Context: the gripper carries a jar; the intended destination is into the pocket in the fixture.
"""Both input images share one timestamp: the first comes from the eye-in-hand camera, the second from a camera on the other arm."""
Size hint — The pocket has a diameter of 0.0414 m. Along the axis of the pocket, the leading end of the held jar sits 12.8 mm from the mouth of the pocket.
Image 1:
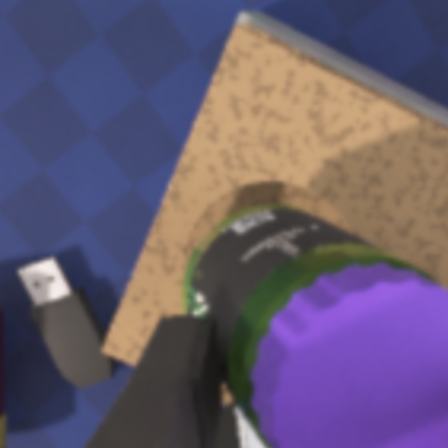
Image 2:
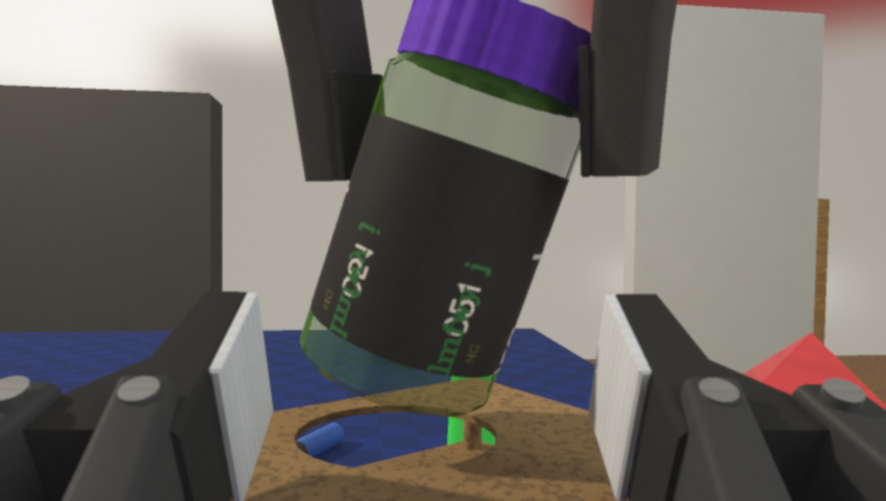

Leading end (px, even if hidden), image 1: [269, 292]
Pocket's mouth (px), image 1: [272, 269]
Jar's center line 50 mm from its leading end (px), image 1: [343, 359]
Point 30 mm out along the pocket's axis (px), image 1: [263, 308]
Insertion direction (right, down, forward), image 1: [0.00, -0.39, 0.92]
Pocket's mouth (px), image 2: [397, 432]
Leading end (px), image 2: [393, 373]
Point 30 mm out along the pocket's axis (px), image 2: [398, 287]
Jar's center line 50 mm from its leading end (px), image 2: [474, 137]
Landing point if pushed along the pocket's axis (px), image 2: [392, 435]
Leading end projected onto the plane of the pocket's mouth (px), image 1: [272, 276]
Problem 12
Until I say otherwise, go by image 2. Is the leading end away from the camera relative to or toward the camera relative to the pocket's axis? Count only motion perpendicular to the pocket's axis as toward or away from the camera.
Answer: Toward
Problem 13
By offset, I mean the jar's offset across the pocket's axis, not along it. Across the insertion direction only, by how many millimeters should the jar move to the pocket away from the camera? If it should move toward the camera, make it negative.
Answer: +1 mm
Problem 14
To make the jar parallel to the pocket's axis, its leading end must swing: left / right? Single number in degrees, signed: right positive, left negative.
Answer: 18
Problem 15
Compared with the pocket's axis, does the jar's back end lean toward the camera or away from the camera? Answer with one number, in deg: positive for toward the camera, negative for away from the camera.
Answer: 8
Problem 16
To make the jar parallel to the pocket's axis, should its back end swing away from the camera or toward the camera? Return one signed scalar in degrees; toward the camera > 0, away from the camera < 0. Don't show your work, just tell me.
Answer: -8
